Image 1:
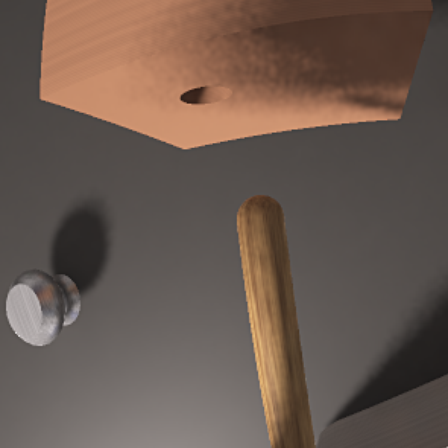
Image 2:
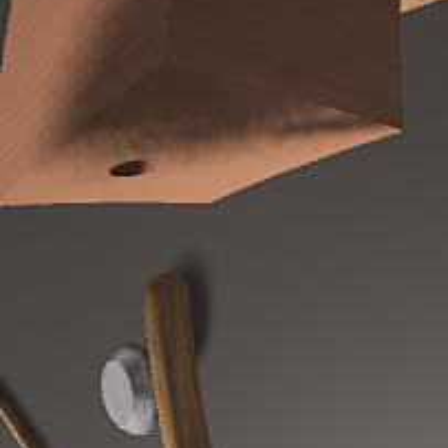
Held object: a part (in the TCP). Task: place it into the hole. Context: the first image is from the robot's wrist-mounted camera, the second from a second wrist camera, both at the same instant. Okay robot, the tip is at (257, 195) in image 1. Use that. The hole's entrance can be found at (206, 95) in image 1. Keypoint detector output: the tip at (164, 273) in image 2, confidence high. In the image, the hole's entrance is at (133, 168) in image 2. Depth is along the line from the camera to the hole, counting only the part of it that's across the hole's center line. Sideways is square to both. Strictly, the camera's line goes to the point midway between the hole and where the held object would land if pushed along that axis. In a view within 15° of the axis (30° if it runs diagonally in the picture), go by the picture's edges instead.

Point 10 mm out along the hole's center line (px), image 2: (135, 231)
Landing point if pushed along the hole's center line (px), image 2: (158, 153)
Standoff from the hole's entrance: 18.0 mm
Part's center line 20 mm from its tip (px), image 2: (180, 410)
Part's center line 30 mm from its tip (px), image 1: (283, 386)
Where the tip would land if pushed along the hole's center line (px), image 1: (248, 86)
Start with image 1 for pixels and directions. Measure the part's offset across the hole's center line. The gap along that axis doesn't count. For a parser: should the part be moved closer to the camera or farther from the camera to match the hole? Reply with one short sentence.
It should be moved farther from the camera.
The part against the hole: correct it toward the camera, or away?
away
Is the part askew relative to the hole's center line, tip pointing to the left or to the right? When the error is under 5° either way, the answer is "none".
none
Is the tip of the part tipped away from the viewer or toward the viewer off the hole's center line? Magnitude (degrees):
Away, 5°
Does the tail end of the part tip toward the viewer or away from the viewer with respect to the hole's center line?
Toward
